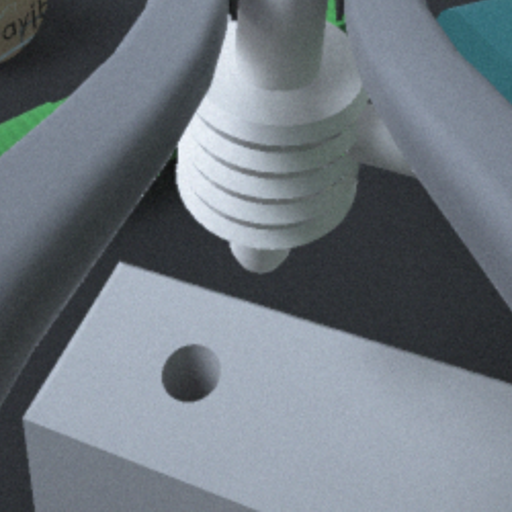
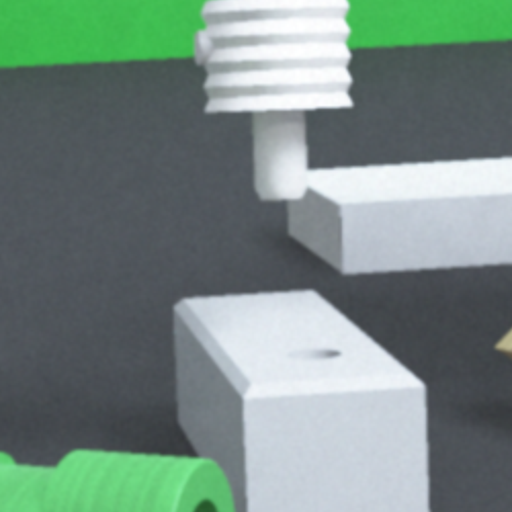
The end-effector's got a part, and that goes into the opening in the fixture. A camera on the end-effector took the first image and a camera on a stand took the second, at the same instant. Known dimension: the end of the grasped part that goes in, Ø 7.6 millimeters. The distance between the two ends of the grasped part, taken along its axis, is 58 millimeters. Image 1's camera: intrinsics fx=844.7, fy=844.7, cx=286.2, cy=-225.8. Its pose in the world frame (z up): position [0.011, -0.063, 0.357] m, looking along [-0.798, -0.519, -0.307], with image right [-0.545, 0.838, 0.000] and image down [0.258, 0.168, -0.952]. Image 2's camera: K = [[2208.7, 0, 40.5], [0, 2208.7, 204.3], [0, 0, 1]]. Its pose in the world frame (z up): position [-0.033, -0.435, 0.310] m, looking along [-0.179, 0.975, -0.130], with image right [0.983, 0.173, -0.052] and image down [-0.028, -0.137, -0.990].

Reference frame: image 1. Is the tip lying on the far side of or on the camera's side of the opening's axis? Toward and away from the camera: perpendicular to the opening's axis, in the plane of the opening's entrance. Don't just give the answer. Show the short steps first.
Image 1: tip at [259, 251], opening at [191, 372]
Image 2: tip at [281, 198], opening at [314, 354]
Let g be the gap along the axis, d the offset away from image 1's camera, and s the offset to the right in image 1
s ≈ 9.3 mm
In image 1 it looks 11.4 mm out along the axis: 0.6 g + 0.8 d - 0.04 s = 11.4
In image 2 it looks 23.1 mm out along the axis: 0.98 g - 0.12 d + 0.16 s = 23.1
Solving: g = 21.8 mm, d = -1.7 mm
=> camera's side
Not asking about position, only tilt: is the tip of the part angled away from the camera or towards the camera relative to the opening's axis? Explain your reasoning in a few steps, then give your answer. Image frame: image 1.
If it were straight, the part would be seen about 43° from end-on
It's seen about 40° from end-on
Its top leans 43 - 40 = 3° towards the camera, so its tip points away from the camera
=> away
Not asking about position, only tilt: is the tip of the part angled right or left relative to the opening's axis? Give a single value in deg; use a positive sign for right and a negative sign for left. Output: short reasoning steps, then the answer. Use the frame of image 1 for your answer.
Tip at [259, 251]
30 mm back along its center line: [277, 56]
If it were straight, that would be at [257, 48]
The difference has a component of 19.6 px right
At about 8.75 px/mm, that's 19.6 / 8.75 = 2.2 mm
Its top leans asin(2.2 / 30) = 4° that way, so its tip points left
=> -4
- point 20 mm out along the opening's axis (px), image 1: [186, 257]
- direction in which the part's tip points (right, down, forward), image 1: [-0.08, 0.93, 0.35]
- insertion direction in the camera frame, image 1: [0.00, 0.95, 0.31]
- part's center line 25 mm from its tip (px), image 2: [275, 28]
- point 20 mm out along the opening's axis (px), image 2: [309, 217]
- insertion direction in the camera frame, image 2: [0.05, 0.99, 0.13]
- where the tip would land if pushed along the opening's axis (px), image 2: [287, 343]
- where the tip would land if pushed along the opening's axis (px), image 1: [261, 378]
